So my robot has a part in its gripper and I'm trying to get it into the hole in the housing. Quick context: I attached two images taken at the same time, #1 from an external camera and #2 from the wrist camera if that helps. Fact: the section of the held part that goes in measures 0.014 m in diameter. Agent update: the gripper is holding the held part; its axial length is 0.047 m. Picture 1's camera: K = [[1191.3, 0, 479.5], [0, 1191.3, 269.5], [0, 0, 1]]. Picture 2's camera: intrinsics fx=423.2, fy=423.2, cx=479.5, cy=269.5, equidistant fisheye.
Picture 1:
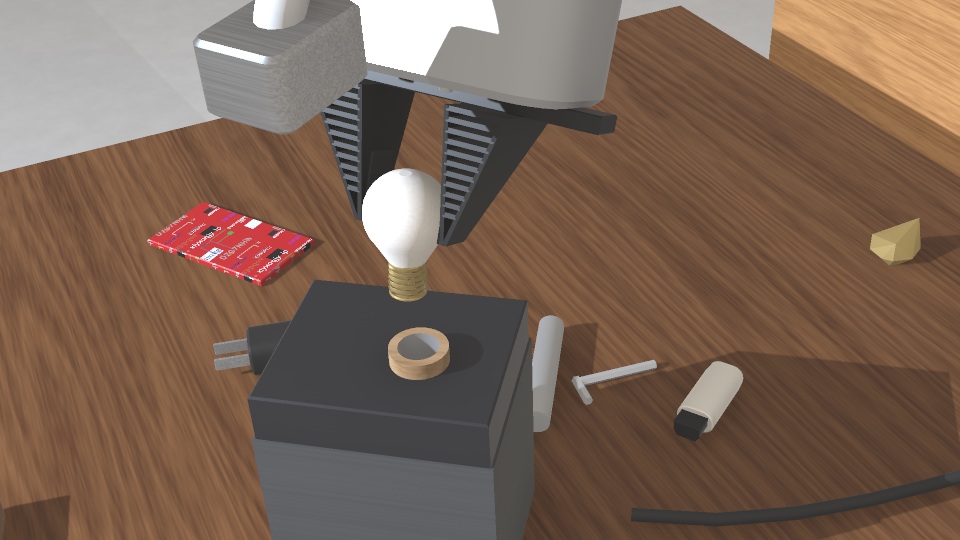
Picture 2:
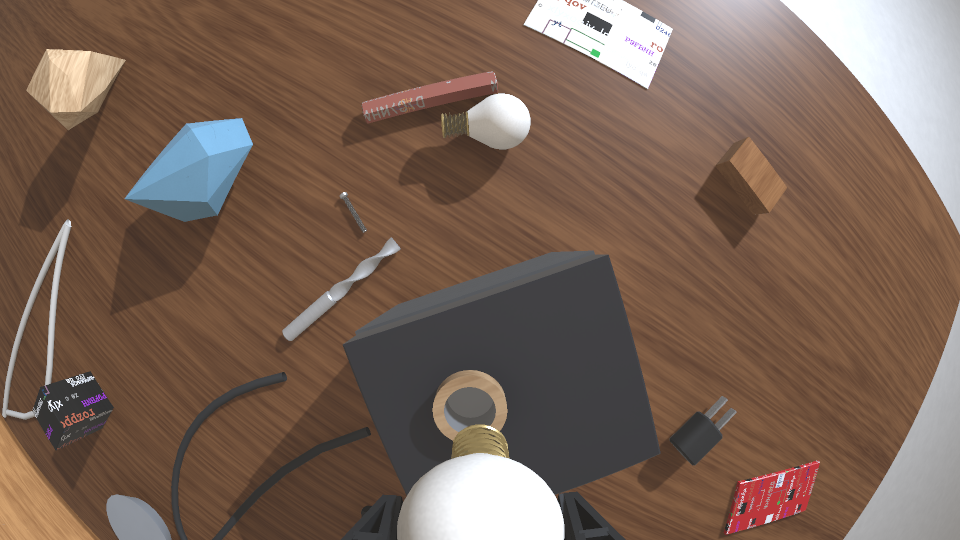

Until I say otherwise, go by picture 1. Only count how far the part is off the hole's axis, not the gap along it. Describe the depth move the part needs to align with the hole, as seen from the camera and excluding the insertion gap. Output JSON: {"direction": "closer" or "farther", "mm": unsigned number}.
{"direction": "closer", "mm": 2.2}
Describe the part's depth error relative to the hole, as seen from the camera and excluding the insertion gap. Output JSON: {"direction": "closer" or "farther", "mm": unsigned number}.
{"direction": "farther", "mm": 2.2}
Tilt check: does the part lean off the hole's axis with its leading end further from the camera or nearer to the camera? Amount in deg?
nearer, 4 deg
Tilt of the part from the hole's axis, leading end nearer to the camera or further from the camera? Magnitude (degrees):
nearer, 4 deg
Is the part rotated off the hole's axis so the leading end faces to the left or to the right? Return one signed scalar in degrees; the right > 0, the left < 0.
-4
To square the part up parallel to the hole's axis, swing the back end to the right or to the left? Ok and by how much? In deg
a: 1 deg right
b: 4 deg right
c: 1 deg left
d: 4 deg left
d
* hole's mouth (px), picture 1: (418, 346)
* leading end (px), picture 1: (408, 292)
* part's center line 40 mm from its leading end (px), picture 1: (406, 191)
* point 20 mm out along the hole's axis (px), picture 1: (414, 302)
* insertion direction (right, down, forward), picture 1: [0.04, 0.81, 0.58]
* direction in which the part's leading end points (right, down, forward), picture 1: [-0.01, 0.86, 0.51]
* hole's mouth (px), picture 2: (469, 411)
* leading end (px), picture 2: (480, 446)
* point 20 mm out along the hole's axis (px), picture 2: (468, 438)
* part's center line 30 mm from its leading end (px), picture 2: (480, 526)
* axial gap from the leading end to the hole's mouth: 23.4 mm
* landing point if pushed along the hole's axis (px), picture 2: (479, 413)
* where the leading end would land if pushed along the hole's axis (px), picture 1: (412, 343)
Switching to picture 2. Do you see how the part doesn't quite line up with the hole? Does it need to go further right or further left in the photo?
It needs to go further left.
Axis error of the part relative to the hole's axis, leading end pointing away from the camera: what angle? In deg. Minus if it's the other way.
-6
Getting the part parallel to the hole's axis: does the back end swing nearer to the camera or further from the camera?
nearer
